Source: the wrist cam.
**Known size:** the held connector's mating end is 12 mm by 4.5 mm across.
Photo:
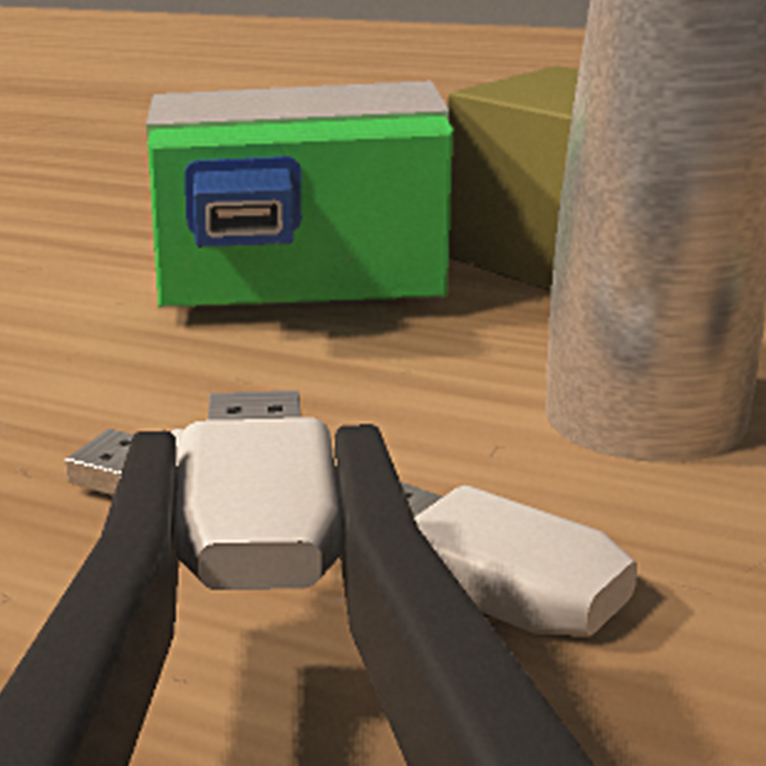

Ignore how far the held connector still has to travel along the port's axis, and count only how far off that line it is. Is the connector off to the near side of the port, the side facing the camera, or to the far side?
far
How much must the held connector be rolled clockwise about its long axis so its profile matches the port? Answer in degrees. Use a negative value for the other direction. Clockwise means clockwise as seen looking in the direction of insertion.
0
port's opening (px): [243, 218]
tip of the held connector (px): [254, 405]
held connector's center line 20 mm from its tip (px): [256, 478]
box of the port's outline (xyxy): [208, 203, 278, 232]
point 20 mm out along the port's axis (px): [244, 254]
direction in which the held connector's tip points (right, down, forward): [0.05, -0.44, 0.90]
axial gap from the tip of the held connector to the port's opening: 75.8 mm
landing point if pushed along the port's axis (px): [248, 227]
